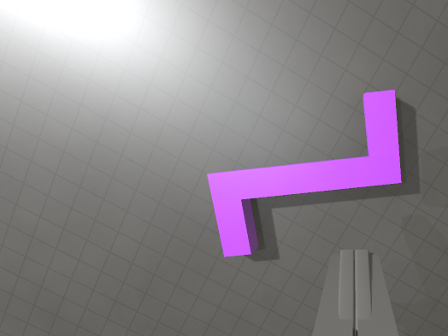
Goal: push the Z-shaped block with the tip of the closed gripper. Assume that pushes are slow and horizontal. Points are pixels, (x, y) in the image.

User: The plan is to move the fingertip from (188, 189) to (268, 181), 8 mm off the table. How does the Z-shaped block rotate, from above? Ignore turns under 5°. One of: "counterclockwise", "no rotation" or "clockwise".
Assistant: no rotation
